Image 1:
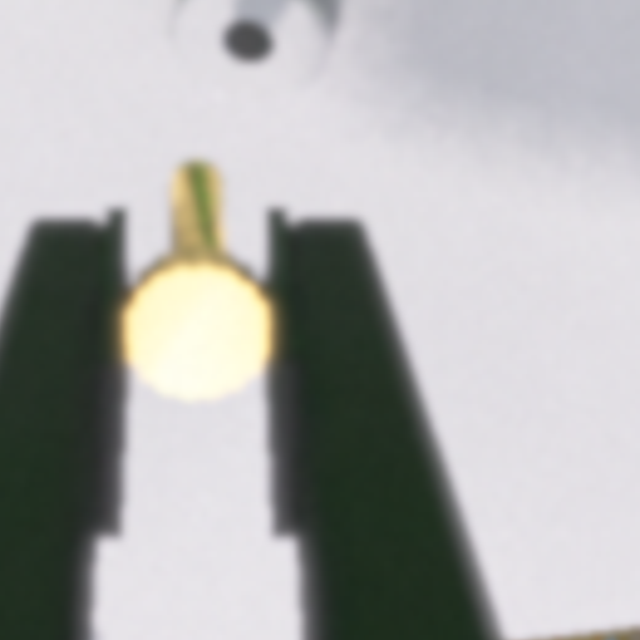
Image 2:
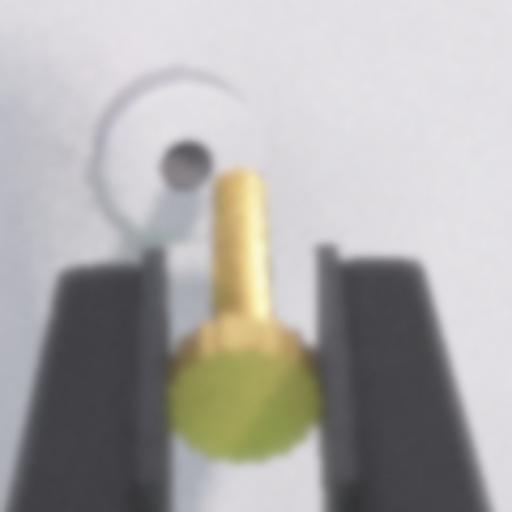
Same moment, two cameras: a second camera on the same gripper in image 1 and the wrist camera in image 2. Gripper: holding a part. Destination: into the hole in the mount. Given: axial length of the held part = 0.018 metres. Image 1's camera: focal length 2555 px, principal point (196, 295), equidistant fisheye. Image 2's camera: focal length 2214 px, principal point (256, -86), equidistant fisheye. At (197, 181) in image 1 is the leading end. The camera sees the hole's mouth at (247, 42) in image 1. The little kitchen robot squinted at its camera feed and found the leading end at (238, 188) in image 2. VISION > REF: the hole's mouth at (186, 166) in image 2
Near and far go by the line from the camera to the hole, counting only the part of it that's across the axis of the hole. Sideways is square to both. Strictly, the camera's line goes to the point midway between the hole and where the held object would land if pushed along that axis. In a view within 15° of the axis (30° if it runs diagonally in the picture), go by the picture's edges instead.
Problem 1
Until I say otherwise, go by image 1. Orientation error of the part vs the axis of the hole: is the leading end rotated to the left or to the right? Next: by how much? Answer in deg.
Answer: 7 degrees left

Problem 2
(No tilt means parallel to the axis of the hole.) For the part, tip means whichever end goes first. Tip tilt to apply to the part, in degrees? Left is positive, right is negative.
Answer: -7°

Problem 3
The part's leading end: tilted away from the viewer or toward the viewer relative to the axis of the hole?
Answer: Away

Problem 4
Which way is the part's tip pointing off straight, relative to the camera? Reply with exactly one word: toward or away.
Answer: away

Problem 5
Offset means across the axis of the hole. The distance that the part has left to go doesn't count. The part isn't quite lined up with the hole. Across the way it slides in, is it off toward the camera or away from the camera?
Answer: away

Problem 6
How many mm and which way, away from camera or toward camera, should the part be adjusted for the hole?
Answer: 2 mm toward the camera.
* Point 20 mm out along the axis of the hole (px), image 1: (180, 266)
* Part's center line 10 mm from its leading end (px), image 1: (197, 261)
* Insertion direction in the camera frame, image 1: [0.19, -0.66, 0.73]
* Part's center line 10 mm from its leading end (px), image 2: (241, 303)
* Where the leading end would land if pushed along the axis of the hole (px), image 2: (201, 130)
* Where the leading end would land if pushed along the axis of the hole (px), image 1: (231, 68)

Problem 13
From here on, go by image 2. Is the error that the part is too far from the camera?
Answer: No

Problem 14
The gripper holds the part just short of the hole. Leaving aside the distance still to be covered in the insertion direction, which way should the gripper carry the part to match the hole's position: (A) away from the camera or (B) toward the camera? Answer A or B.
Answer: A
